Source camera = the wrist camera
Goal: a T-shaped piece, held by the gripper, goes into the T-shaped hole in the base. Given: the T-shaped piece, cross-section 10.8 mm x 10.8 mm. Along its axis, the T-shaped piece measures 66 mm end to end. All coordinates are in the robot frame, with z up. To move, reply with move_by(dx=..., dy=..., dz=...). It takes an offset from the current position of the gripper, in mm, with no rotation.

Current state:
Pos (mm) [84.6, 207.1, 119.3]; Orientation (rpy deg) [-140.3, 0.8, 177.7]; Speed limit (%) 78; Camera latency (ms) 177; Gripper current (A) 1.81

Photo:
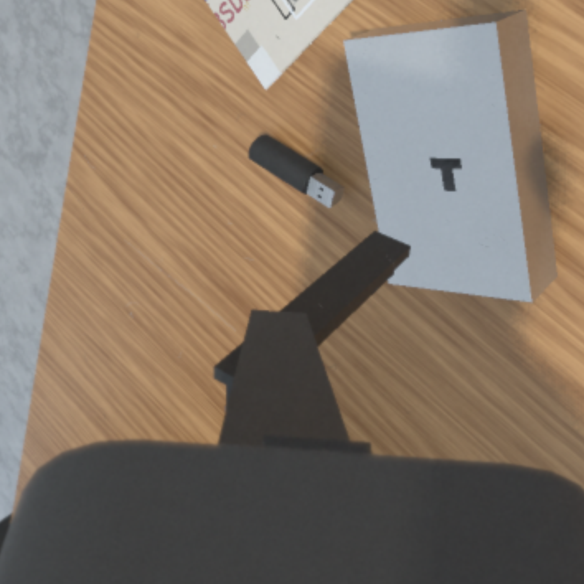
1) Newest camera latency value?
177 ms
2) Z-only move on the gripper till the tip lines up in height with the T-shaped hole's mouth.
move_by(dx=0.0, dy=0.0, dz=-52.1)
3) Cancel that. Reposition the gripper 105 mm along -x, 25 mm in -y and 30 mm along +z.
move_by(dx=-105.0, dy=-25.0, dz=30.0)
